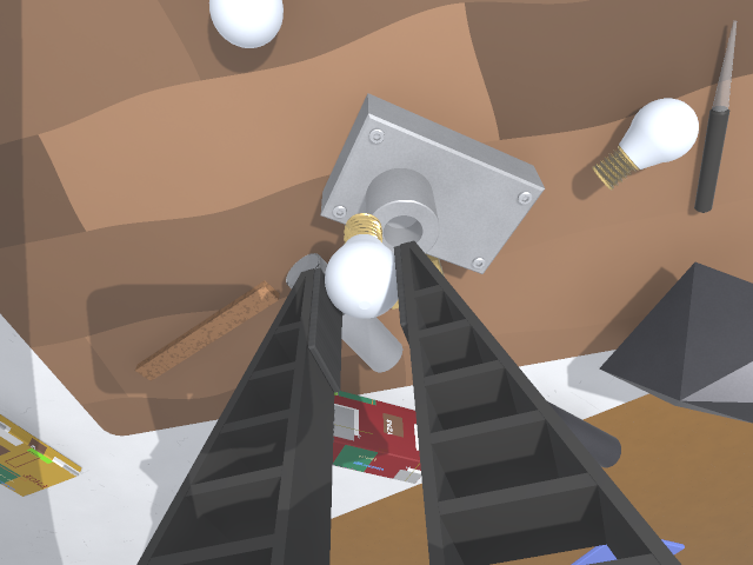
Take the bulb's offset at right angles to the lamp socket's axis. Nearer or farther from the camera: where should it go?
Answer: farther

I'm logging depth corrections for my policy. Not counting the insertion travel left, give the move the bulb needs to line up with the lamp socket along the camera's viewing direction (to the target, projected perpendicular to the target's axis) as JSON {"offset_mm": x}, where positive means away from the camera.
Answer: {"offset_mm": 8.6}

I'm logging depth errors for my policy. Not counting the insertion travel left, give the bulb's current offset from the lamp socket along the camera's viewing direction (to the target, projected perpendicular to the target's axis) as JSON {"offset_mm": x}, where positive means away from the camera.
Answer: {"offset_mm": -8.6}

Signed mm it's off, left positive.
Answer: 12.8 mm

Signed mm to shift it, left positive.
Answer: -12.8 mm

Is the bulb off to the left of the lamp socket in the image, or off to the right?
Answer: It's off to the left.
